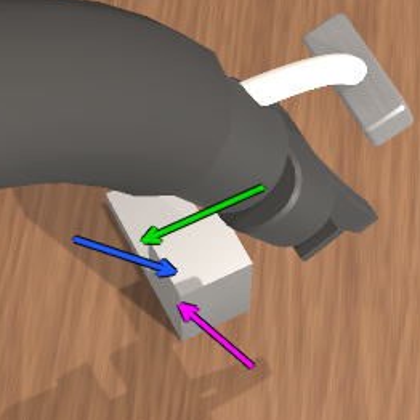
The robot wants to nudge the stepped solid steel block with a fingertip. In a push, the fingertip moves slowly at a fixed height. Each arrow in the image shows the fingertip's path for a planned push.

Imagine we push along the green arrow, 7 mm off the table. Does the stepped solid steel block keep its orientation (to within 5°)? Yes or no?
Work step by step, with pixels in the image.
The push goes from [262, 187] to [144, 240].
In the image, it goes mostly left.
The center of mass is at [191, 262]. Projected to the push's height, it's at [191, 276].
The push's line passes above the center of mass.
Pushing left, above the center of mass, turns it counterclockwise.
Answer: No
